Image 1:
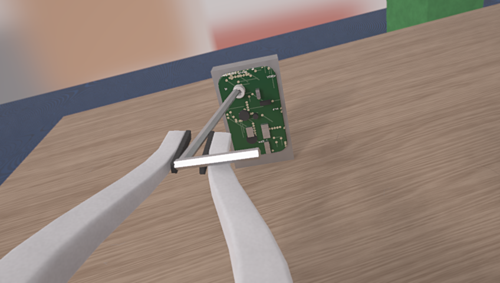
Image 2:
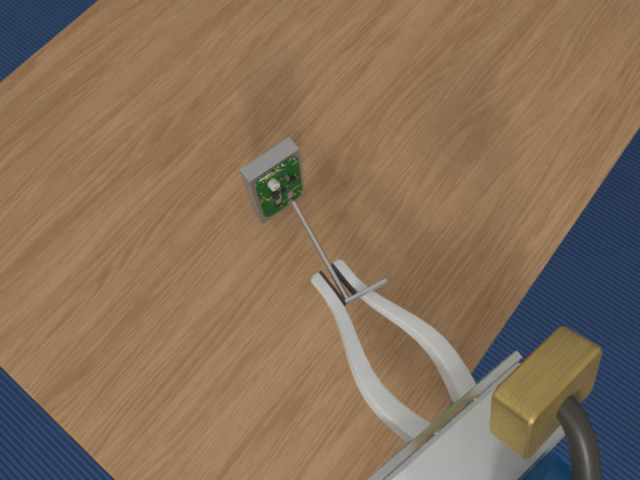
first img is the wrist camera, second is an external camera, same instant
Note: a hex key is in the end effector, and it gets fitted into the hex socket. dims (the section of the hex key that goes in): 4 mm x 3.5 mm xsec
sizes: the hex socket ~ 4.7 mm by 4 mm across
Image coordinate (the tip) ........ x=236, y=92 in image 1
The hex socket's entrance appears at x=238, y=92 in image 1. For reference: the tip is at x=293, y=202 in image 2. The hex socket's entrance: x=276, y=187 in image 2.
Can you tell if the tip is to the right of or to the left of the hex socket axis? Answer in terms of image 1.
left
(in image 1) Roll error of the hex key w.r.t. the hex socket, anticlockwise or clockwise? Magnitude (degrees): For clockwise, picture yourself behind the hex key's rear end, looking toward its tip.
Hard to tell from this view: somewhere between 9° clockwise and 31° anticlockwise. A closer look or another angle would help.
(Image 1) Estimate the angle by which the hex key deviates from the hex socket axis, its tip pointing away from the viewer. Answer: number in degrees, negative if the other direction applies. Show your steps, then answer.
Tip at x=236, y=92
50 mm back along its center line: x=210, y=126
If it were straight, that would be at x=229, y=126
The difference has a component of 3.9 px away from the viewer
At about 2.0 px/mm, that's 3.9 / 2.0 = 2.0 mm
Its rear end leans asin(2.0 / 50) = 2° that way, so its tip points toward the viewer
So: -2
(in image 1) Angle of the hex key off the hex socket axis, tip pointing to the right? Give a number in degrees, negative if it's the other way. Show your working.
Tip at x=236, y=92
50 mm back along its center line: x=210, y=126
If it were straight, that would be at x=229, y=126
The difference has a component of 18.8 px to the left
At about 2.21 px/mm, that's 18.8 / 2.21 = 8.5 mm
Its rear end leans asin(8.5 / 50) = 10° that way, so its tip points to the right
So: 10
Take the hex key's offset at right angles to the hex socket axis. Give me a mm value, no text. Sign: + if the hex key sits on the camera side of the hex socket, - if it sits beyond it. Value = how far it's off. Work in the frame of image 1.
7.2
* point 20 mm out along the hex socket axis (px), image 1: x=236, y=103
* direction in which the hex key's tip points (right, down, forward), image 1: [0.21, -0.44, 0.87]
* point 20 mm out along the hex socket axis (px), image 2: x=291, y=206
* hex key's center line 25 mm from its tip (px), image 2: x=308, y=229
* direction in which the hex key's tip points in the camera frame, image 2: [-0.46, -0.81, 0.37]
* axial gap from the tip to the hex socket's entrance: 21.2 mm
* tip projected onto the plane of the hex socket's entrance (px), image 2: x=276, y=182
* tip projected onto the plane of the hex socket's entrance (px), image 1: x=238, y=81
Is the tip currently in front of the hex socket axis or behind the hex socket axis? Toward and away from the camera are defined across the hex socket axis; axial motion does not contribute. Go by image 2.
in front
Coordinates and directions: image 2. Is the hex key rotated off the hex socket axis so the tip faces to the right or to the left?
right
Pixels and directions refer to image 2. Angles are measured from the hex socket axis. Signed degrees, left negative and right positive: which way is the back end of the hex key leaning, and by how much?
-9°
